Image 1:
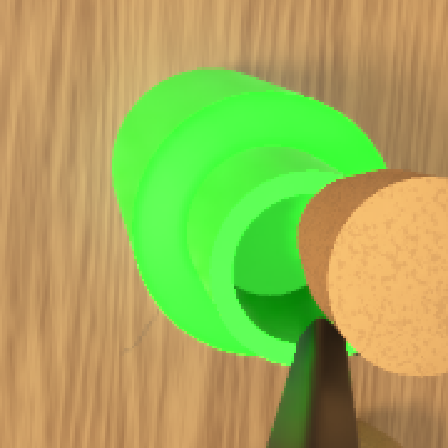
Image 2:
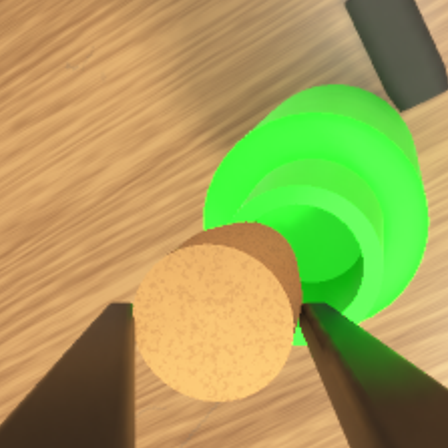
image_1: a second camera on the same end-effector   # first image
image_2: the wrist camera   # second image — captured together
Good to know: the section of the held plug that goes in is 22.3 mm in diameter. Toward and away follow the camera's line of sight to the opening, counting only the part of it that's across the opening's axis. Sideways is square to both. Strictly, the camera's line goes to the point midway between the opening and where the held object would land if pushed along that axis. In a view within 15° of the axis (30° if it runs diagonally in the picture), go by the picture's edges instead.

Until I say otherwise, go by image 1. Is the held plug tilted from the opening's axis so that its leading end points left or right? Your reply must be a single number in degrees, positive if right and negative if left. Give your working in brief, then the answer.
Leading end at (355, 235)
30 mm back along its center line: (420, 274)
If it were straight, that would be at (414, 281)
The difference has a component of 5.0 px right
At about 8.16 px/mm, that's 5.0 / 8.16 = 0.6 mm
Its rear end leans asin(0.6 / 30) = 1° that way, so its leading end points left
=> -1
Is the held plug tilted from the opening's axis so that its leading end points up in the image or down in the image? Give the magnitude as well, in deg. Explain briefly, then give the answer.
Leading end at (355, 235)
30 mm back along its center line: (420, 274)
If it were straight, that would be at (414, 281)
The difference has a component of 7.4 px up in the image
At about 8.27 px/mm, that's 7.4 / 8.27 = 0.9 mm
Its rear end leans asin(0.9 / 30) = 2° that way, so its leading end points down in the image
=> 2° down
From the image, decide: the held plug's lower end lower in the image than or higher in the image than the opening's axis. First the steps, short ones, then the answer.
Leading end at (355, 235), opening at (309, 269)
Gap along the axis ≈ 6.7 mm
Pushed straight in, it lands at (345, 227)
Its miss has a component of 41.0 px up in the image
Scale that way ≈ 6.68 px/mm
Offset = 41.0 / 6.68 = 6.1 mm
=> higher
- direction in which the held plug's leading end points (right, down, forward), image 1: [-0.20, -0.12, 0.97]
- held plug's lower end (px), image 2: (248, 269)
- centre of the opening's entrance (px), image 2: (298, 267)
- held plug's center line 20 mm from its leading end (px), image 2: (227, 301)
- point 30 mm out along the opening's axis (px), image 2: (282, 315)
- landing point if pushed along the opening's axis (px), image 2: (253, 260)
